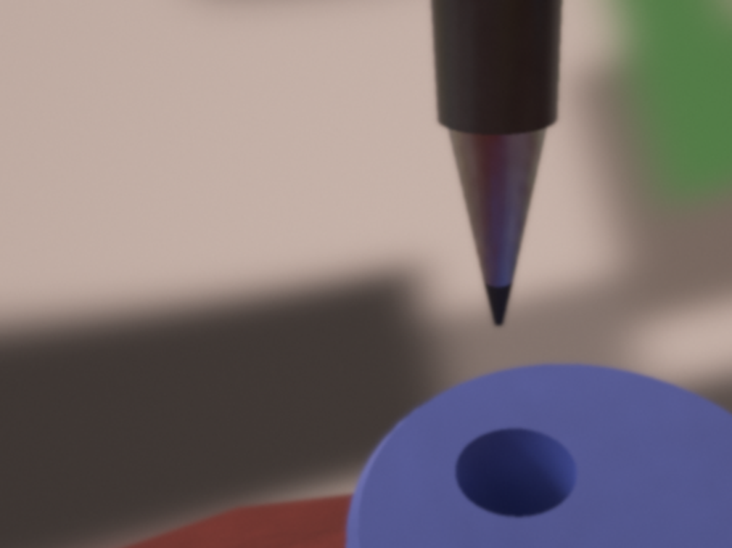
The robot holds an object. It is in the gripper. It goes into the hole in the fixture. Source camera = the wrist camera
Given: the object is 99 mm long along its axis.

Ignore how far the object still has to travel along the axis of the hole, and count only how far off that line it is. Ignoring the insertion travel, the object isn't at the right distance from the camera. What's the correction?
Bring it closer to the camera.
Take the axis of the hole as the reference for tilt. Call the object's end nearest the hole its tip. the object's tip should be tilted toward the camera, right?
yes
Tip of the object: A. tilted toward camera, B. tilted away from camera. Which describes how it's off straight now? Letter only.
B
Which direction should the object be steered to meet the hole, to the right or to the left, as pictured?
It should be steered to the right.
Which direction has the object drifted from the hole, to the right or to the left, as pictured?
It has drifted to the left.
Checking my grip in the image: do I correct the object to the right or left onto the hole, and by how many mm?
Right, 2.5 mm
